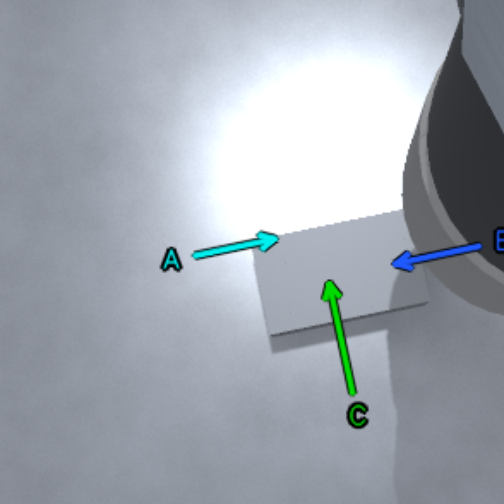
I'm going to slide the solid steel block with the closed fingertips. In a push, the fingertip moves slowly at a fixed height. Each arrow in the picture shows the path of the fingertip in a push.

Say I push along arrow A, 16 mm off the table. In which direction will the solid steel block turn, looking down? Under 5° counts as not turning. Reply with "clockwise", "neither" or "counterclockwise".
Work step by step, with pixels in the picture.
The push goes from (195, 255) to (274, 238).
In the picture, it goes mostly right.
The center of mass is at (339, 274).
The push's line passes above the center of mass.
Pushing right, above the center of mass, turns it clockwise.
Answer: clockwise
